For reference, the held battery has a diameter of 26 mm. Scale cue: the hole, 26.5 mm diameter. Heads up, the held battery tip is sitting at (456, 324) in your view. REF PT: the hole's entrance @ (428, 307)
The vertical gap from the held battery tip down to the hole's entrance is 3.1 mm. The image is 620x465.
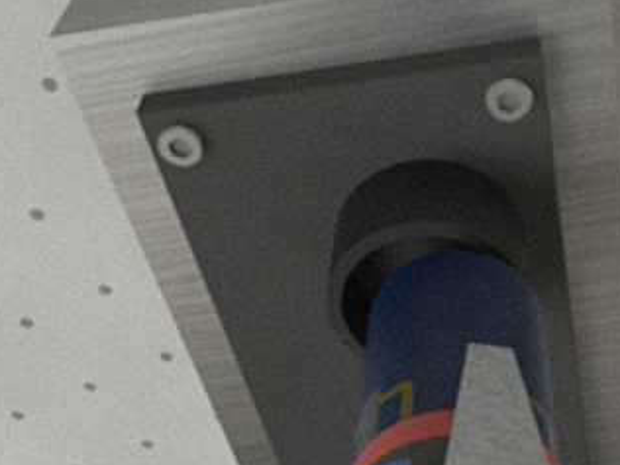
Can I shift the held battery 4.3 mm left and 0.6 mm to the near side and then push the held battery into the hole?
Not yet. Swing the held battery's tail end 6° to the far side, pivoting on its tip. Then make that move, and guide it straight in.
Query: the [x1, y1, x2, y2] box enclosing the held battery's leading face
[370, 249, 542, 393]
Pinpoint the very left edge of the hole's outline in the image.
(340, 305)
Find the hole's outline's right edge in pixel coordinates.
(515, 309)
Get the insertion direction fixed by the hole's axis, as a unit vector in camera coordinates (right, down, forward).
[-0.01, -0.69, 0.73]
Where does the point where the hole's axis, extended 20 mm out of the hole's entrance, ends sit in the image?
(425, 399)
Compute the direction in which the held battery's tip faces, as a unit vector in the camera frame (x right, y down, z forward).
[-0.01, -0.60, 0.80]
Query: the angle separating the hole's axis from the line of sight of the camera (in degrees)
39
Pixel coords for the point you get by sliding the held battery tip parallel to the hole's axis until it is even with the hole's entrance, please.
(456, 311)
